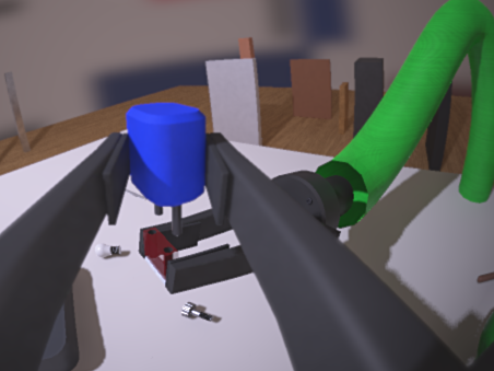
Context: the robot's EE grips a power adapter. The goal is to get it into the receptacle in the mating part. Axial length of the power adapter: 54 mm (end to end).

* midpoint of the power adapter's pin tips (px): (167, 223)
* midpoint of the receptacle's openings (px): (159, 240)
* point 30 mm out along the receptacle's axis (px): (157, 192)
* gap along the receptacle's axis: 20 mm
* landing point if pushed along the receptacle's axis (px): (168, 255)

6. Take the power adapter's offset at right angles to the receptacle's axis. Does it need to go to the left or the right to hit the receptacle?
left

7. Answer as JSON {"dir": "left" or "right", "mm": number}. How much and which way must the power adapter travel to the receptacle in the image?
{"dir": "left", "mm": 4}

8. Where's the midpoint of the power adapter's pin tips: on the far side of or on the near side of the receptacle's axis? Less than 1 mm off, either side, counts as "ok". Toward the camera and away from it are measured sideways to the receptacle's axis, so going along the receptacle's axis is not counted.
near side

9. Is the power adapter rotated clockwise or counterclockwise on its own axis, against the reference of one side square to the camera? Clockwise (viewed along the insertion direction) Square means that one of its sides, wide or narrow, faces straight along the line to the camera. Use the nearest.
counterclockwise

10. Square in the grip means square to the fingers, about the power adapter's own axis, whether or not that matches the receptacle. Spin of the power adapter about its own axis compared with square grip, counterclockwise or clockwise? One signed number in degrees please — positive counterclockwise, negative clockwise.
26

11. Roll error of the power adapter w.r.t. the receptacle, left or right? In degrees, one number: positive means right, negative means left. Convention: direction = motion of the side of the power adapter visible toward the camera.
-2

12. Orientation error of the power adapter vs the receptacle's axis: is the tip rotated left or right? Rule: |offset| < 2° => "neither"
neither
